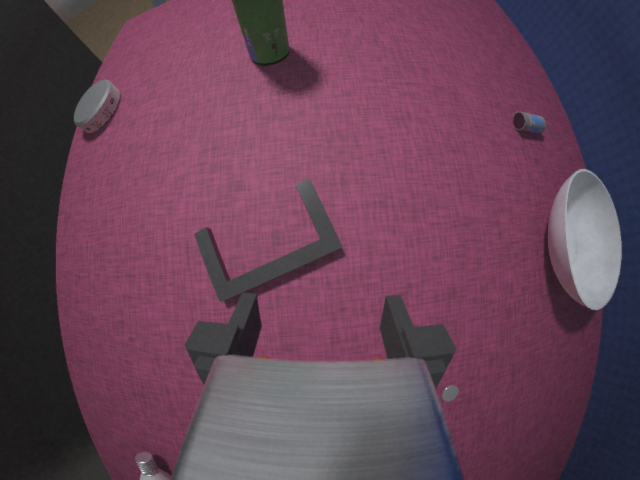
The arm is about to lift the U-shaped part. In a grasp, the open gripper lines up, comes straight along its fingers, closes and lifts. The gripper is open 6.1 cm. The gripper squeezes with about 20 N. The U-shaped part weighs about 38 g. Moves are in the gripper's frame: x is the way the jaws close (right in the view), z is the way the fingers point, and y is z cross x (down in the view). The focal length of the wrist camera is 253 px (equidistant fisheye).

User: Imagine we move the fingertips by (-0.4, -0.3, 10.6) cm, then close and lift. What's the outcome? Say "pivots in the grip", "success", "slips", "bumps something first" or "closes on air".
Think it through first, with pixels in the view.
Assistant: Open fingertips: (282, 228) and (353, 229)
Their height above the table: 2.0 cm
Way in: clear.
Between the pads: nothing. They close 0.3 cm short of it.
Answer: closes on air

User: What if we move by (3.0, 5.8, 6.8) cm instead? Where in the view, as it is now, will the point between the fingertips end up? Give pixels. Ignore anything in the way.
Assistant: (357, 313)

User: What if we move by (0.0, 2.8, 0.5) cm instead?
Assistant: (320, 344)

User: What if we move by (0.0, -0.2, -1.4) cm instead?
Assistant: (320, 329)

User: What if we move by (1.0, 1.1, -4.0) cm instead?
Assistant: (345, 394)

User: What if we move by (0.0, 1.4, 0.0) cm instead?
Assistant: (320, 332)

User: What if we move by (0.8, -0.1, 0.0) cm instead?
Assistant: (338, 310)

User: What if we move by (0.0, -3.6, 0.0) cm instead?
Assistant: (321, 246)

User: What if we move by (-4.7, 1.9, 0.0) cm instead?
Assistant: (236, 334)
